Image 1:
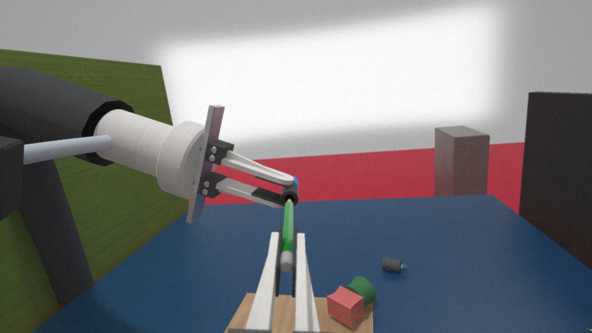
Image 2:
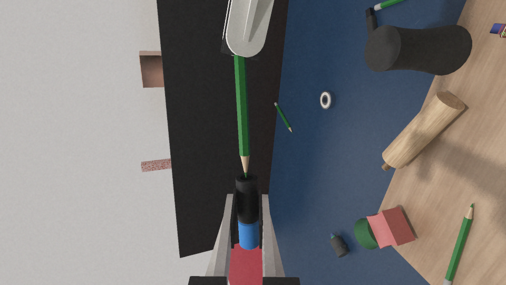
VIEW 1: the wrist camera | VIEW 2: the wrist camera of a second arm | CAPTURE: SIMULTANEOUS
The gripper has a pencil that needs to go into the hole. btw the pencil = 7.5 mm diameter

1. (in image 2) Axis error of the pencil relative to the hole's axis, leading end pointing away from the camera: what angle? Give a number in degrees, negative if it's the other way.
-1
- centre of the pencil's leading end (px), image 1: (289, 198)
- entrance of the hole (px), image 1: (289, 199)
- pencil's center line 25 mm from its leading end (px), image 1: (289, 208)
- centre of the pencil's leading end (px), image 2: (246, 177)
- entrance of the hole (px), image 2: (246, 177)
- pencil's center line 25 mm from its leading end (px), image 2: (244, 143)
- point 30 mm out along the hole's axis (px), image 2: (244, 136)
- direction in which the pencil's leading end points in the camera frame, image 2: [0.04, 0.96, 0.29]
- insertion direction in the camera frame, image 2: [0.03, 0.95, 0.30]
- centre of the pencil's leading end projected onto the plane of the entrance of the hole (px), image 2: (246, 177)
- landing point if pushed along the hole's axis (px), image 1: (289, 198)
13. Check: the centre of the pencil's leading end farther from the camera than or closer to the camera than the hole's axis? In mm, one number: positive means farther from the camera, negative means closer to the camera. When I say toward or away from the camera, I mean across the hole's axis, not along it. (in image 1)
-0.4
